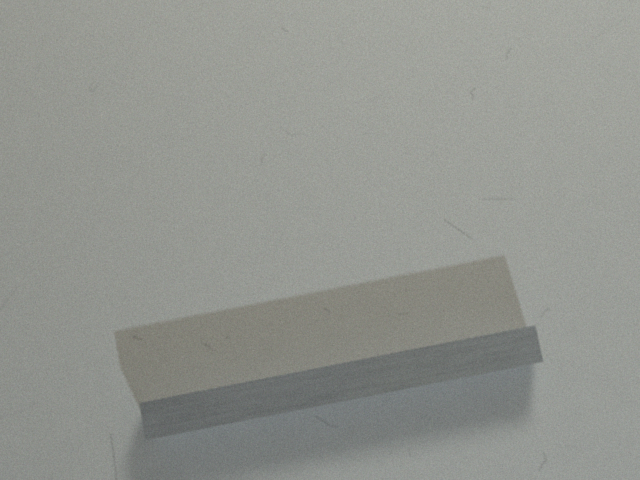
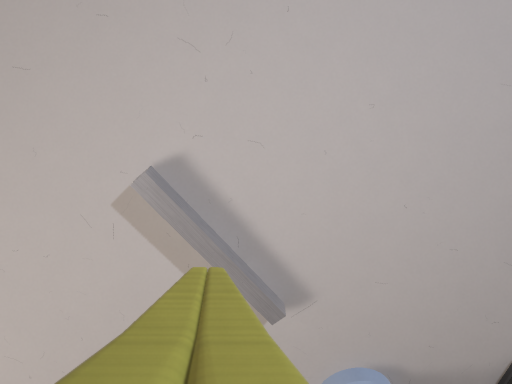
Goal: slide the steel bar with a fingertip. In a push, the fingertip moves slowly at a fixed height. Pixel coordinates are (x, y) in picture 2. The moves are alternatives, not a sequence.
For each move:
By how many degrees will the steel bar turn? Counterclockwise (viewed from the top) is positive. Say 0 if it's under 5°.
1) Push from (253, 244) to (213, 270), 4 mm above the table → -23
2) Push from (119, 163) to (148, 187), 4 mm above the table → 0
